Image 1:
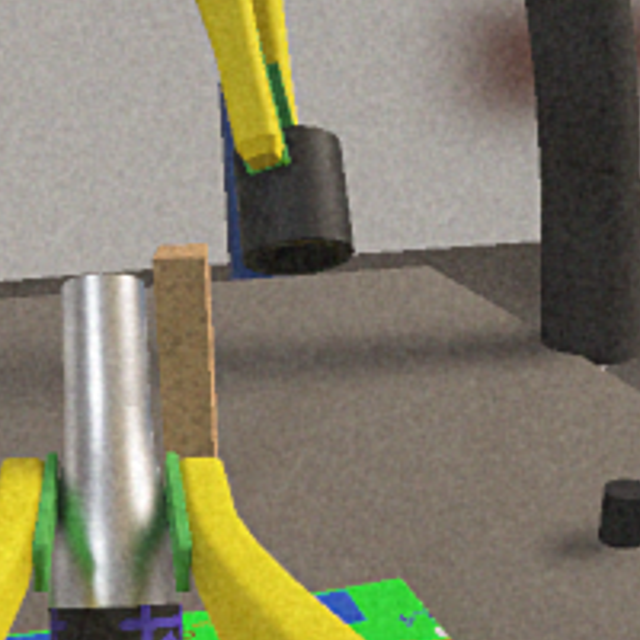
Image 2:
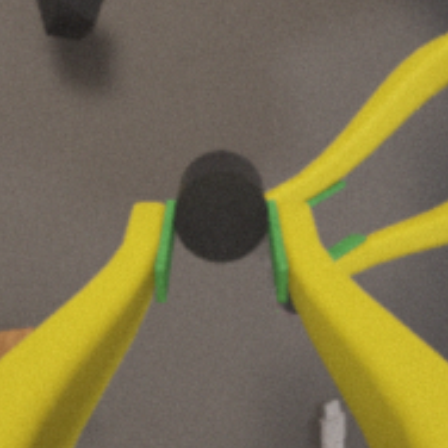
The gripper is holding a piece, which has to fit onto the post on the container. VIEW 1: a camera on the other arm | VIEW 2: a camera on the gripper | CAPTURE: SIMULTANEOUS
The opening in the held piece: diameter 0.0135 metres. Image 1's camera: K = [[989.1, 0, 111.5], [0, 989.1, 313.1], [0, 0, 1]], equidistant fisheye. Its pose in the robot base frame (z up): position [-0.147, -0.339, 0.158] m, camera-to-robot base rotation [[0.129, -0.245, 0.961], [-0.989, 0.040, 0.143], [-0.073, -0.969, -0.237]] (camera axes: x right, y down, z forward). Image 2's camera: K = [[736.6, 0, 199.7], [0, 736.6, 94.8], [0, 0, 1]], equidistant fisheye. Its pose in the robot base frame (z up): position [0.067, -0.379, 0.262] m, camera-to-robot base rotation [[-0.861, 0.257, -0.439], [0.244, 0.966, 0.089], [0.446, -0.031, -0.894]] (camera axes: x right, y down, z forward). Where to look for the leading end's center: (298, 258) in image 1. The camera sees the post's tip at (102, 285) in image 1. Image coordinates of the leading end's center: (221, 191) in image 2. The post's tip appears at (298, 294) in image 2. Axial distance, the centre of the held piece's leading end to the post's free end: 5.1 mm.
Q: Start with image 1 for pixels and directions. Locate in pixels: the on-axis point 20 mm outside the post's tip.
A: (98, 158)

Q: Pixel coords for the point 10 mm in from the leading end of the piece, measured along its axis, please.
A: (292, 198)

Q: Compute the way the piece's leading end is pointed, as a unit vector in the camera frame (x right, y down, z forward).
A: [0.04, 0.96, -0.27]

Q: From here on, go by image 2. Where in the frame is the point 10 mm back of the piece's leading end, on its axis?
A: (221, 205)

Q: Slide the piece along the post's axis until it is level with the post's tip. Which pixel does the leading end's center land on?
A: (221, 185)

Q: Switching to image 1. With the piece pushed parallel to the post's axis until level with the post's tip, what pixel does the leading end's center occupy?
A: (301, 290)

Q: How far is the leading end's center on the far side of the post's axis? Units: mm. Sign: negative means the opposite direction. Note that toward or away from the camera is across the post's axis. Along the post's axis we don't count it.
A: 9.4

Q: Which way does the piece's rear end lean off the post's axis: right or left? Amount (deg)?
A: 0°

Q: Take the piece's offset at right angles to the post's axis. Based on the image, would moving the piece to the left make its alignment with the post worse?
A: No

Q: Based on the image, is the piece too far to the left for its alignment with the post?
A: No

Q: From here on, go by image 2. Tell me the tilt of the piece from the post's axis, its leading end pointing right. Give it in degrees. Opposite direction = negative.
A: 0
